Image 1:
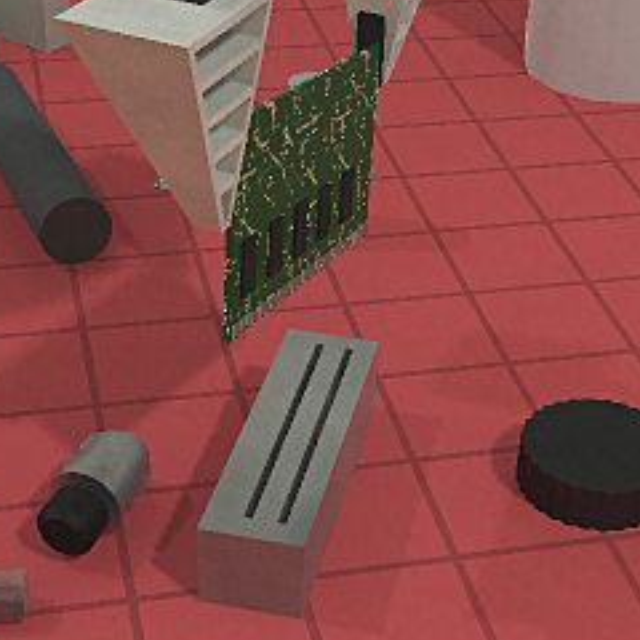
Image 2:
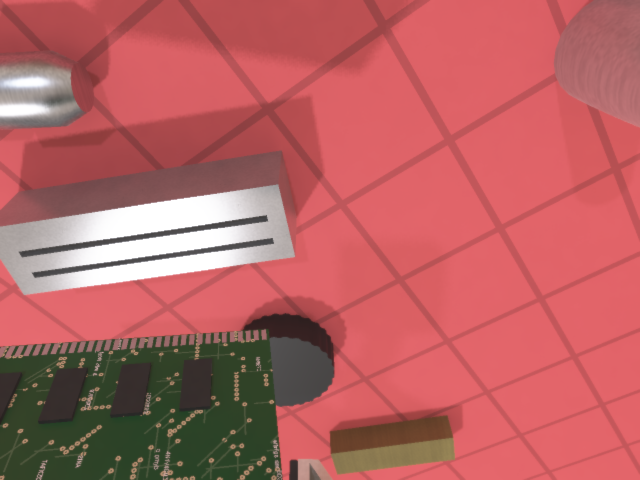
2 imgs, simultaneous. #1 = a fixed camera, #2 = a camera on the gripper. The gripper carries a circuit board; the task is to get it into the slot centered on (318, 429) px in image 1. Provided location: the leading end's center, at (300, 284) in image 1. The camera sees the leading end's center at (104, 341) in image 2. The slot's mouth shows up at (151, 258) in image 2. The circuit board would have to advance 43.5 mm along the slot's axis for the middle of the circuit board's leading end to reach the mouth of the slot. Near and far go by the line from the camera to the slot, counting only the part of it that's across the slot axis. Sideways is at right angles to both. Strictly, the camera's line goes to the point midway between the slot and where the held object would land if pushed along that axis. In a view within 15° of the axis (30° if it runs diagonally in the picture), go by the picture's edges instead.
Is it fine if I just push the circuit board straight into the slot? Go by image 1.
Not yet. Tilt the circuit board's tail end 8 degrees towards the camera, pivoting on its leading end. Turn it 12 degrees counterclockwise, as seen from its tail end. Move the circuit board 6 mm right and 3 mm towards the camera. Then guide it straight in.
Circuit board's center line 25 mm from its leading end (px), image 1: (305, 191)
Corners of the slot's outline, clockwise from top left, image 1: (344, 350), (352, 351), (287, 521), (278, 519)
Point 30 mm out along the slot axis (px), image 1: (321, 336)
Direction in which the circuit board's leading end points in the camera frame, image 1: [-0.07, 0.87, 0.48]
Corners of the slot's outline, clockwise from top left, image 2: (34, 272), (269, 238), (270, 244), (38, 277)
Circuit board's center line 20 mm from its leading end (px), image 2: (85, 407)
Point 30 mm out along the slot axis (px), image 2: (122, 322)
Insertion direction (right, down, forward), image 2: [-0.02, -0.57, 0.82]
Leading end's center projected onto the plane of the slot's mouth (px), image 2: (150, 241)
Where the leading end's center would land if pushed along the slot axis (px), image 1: (297, 421)
